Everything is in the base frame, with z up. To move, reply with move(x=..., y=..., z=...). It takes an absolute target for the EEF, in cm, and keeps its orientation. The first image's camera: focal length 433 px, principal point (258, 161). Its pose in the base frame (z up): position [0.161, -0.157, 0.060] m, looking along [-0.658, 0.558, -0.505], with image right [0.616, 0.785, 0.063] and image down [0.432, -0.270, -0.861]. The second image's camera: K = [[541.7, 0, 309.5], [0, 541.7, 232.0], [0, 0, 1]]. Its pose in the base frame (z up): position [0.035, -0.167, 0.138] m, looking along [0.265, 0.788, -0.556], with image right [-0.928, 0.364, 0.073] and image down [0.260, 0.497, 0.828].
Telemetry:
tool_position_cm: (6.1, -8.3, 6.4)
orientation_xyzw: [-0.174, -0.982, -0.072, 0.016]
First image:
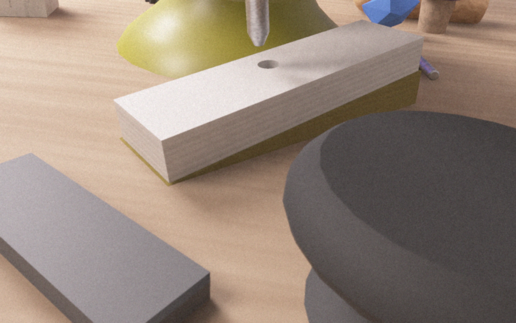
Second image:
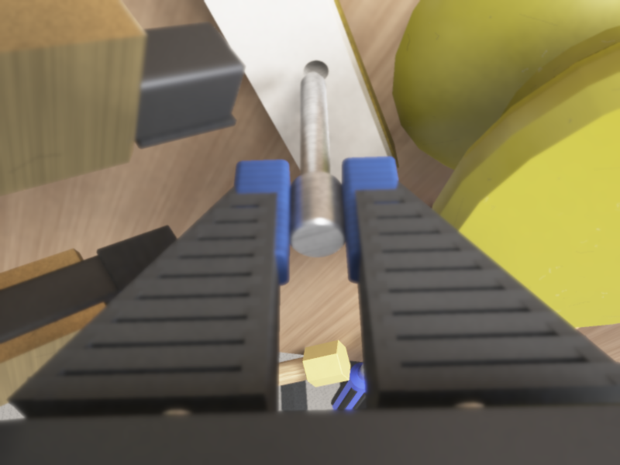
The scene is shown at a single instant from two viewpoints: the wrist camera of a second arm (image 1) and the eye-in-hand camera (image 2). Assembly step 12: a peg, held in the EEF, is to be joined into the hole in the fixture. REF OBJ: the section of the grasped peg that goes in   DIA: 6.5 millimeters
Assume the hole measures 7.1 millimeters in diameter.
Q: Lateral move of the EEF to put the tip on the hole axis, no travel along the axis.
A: move(x=6.1, y=-8.0, z=6.4)
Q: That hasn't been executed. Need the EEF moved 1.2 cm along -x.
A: move(x=4.9, y=-8.3, z=6.4)
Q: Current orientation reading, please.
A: [-0.174, -0.982, -0.072, 0.016]
